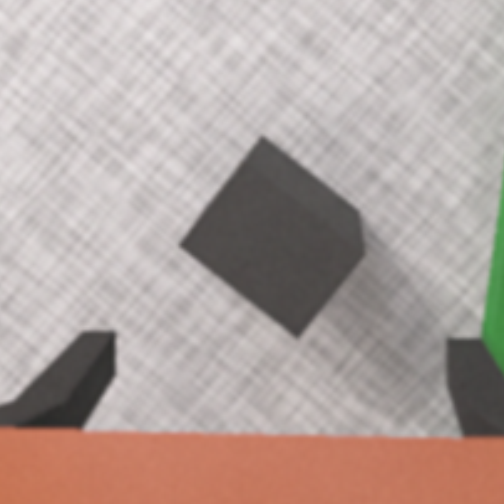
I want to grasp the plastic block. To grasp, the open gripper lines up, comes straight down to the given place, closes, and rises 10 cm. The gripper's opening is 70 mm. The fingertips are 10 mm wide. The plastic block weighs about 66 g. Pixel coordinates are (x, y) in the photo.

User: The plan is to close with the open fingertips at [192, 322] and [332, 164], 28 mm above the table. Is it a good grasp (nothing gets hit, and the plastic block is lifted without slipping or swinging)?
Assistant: Yes.
